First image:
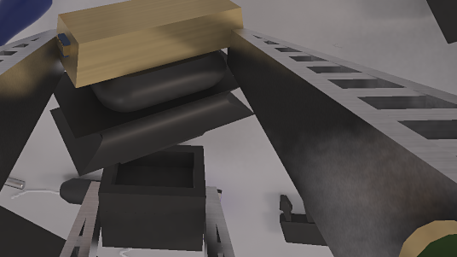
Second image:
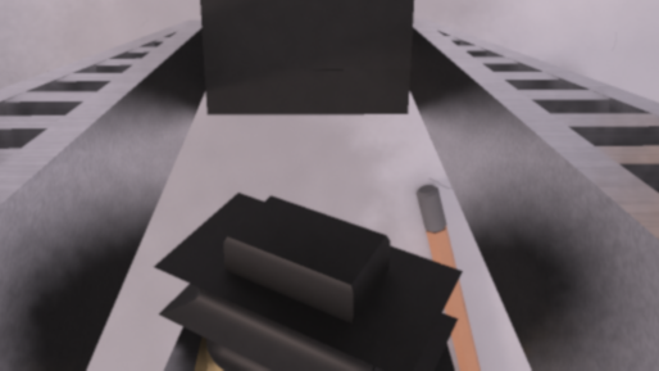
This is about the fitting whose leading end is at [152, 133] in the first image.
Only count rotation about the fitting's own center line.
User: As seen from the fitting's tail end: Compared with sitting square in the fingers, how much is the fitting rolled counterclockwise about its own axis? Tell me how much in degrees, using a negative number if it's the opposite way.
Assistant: 25
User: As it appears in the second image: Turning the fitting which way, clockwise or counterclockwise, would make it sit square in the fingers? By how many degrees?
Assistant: 25° counterclockwise
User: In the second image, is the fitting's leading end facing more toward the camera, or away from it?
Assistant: Toward
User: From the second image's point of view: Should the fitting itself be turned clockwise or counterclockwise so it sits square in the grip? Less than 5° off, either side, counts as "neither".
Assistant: Counterclockwise
